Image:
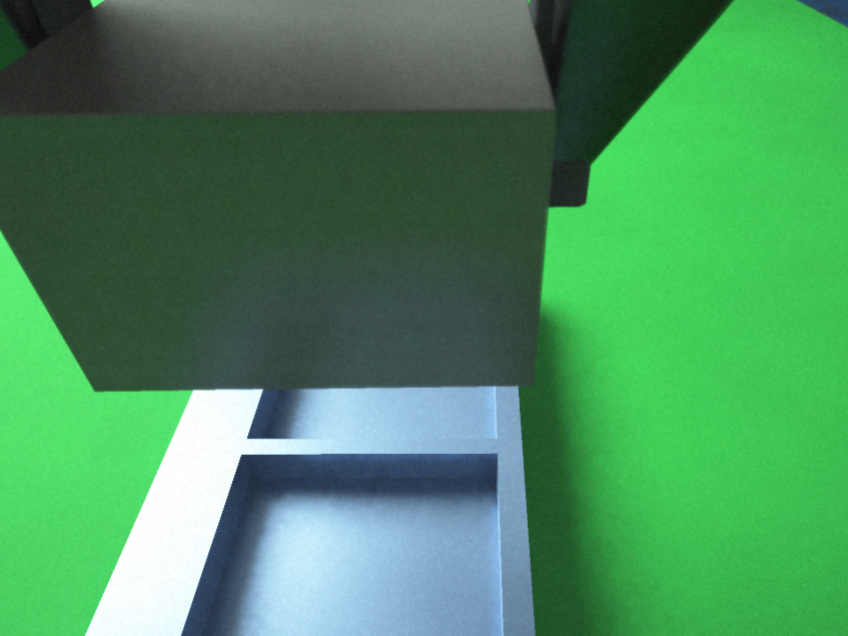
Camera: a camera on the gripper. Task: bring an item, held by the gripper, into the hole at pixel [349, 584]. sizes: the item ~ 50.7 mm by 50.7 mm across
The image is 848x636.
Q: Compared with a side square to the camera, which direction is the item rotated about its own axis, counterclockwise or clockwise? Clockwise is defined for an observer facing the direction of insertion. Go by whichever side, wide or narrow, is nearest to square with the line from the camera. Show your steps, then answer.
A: Across its lower end, its midline runs from (173, 257) to (518, 253)
Square to the camera, that would run from (163, 284) to (511, 229)
So it's rolled about 14° clockwise
=> clockwise
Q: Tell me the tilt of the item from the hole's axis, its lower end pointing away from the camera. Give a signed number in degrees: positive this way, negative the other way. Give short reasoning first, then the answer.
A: Lower end at (346, 255)
30 mm back along its center line: (313, 53)
If it were straight, that would be at (313, 53)
The difference has a component of 0.0 px towards the camera
At about 3.16 px/mm, that's 0.0 / 3.16 = 0.0 mm
Its top leans asin(0.0 / 30) = 0° that way
=> 0
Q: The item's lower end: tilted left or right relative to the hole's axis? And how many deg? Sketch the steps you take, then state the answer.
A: Lower end at (346, 255)
30 mm back along its center line: (313, 53)
If it were straight, that would be at (313, 53)
The difference has a component of 0.0 px left
At about 8.69 px/mm, that's 0.0 / 8.69 = 0.0 mm
Its top leans asin(0.0 / 30) = 0° that way
=> 0 deg
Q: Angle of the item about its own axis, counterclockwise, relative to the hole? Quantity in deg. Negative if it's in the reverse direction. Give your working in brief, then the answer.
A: Across its lower end, its midline runs from (173, 257) to (518, 253)
Matched to the hole, that would run from (174, 255) to (519, 254)
So it's rolled about 1° counterclockwise
=> 1
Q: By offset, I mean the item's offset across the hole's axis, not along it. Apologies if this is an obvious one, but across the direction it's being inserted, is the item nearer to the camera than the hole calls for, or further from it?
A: further
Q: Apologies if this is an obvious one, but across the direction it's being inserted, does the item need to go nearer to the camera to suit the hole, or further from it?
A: nearer
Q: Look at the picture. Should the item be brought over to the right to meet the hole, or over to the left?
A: left
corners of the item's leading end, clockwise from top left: (224, 169), (509, 166), (533, 387), (95, 393)
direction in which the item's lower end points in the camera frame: [0.00, 0.78, 0.63]
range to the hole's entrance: 12.4 cm
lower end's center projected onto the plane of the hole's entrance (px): (382, 466)
